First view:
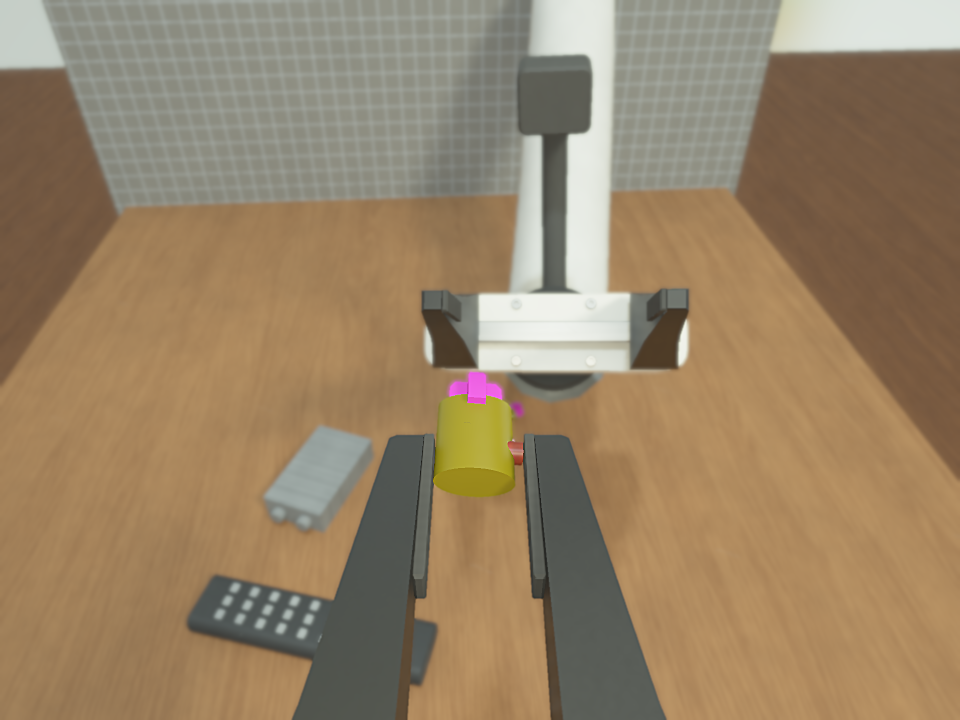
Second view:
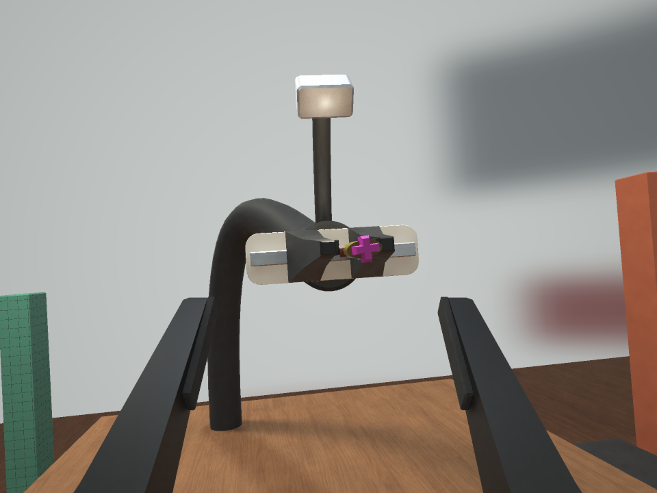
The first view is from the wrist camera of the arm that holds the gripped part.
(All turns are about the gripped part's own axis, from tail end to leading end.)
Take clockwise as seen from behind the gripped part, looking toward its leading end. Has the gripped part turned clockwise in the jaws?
Yes

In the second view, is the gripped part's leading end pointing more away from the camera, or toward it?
Toward

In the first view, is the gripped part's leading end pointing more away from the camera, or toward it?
Away
